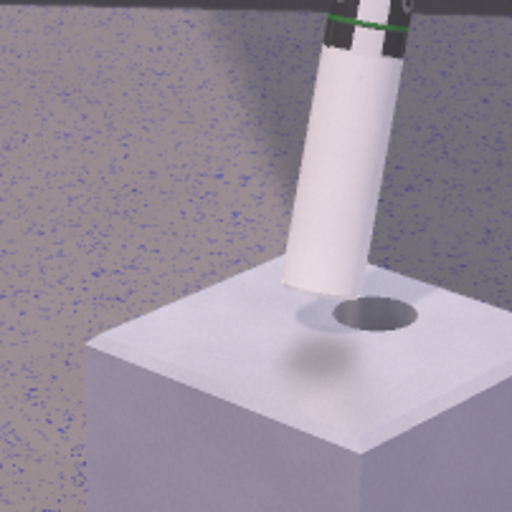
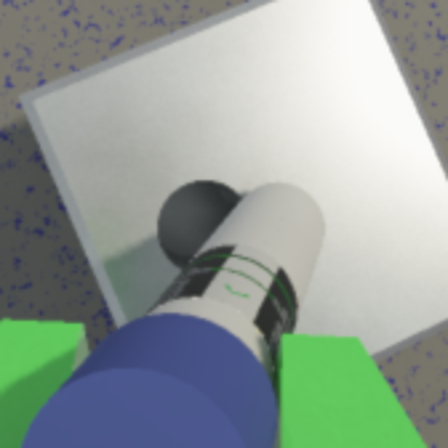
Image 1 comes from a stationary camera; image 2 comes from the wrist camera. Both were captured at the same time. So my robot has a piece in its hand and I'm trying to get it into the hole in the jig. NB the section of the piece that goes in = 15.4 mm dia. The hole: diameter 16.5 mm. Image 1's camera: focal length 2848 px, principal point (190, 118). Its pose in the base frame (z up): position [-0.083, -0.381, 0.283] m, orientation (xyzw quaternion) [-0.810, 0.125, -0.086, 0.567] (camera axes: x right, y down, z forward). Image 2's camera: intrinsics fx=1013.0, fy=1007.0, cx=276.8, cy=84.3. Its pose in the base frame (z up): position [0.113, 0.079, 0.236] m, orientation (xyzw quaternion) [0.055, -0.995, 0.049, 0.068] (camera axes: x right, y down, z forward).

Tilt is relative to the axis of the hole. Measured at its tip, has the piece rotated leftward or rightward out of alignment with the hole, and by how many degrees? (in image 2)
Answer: Rightward, 14.9°
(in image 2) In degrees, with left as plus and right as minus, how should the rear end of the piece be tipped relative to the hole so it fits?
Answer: -14.9°
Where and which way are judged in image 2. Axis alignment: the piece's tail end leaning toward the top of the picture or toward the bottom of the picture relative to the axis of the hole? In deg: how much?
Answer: Down, 9.3°
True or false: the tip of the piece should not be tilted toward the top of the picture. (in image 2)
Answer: True
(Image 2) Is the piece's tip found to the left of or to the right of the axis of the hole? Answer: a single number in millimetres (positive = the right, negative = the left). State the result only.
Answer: 12.1
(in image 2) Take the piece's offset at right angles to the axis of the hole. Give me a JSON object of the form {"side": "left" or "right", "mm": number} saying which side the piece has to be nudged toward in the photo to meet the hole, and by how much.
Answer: {"side": "left", "mm": 12.1}
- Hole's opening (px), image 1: (375, 313)
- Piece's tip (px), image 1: (320, 292)
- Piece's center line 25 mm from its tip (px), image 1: (343, 163)
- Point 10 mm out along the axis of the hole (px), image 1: (376, 266)
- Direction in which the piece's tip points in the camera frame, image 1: [-0.17, 0.98, 0.09]
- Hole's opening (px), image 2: (204, 227)
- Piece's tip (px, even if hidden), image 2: (279, 226)
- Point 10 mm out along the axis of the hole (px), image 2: (209, 230)
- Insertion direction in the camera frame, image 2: [-0.14, 0.09, 0.99]
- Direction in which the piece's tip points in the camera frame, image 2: [0.12, -0.07, 0.99]
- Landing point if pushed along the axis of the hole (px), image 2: (274, 224)
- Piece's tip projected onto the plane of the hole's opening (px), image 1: (319, 324)
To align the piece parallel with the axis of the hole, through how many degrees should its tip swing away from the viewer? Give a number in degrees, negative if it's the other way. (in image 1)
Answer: 15.3
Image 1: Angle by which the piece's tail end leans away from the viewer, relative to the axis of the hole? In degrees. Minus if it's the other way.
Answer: 15.3
